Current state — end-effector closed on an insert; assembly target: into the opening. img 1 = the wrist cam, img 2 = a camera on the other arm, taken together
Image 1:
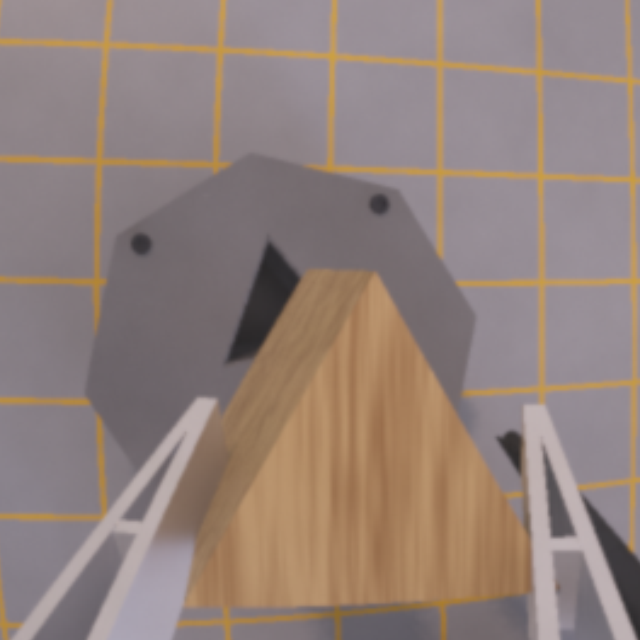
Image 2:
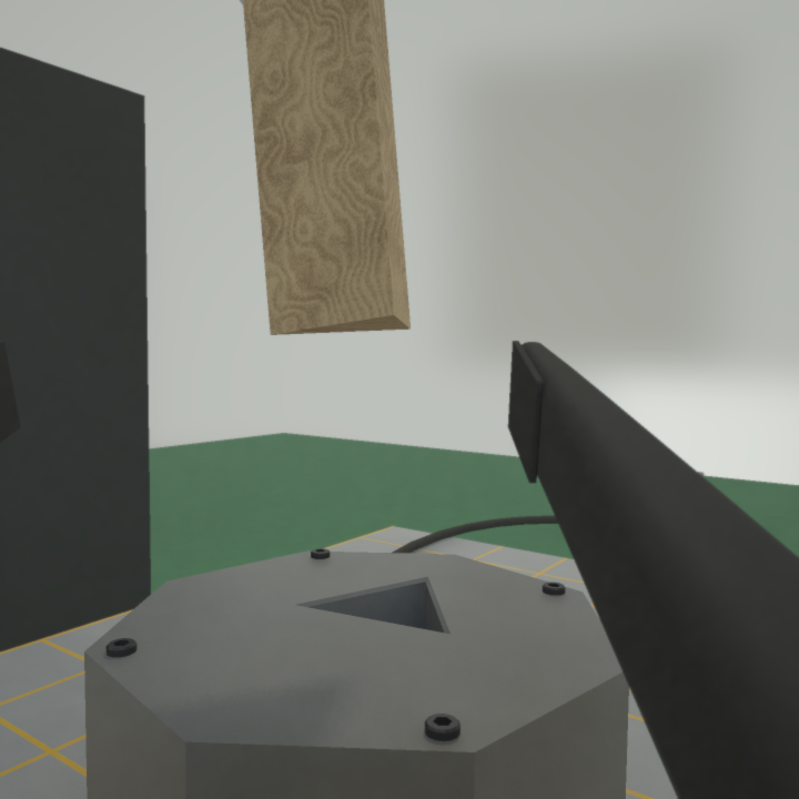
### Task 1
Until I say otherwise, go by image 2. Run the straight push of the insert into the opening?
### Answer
Not yet. Tilt the insert's tail end 5.1° to the right and 3.6° toward the viewer, pivoting on its tip. Turn it 11.1° anticlockwise, as seen from its tail end. Move the insert 9.0 mm to the right and 4.5 mm away from the viewer. Then slide it straight in.
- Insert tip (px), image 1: (307, 368)
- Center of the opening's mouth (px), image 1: (282, 314)
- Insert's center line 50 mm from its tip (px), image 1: (323, 399)
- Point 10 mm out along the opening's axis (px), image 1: (287, 316)
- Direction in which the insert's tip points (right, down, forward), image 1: [-0.25, 0.07, 0.96]
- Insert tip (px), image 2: (358, 326)
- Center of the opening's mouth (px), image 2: (390, 603)
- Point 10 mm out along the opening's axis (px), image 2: (391, 566)
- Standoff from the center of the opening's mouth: 73.5 mm
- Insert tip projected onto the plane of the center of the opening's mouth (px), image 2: (356, 608)
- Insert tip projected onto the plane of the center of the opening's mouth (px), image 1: (268, 343)
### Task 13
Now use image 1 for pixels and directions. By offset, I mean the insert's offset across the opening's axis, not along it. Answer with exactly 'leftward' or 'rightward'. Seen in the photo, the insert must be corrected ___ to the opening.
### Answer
rightward
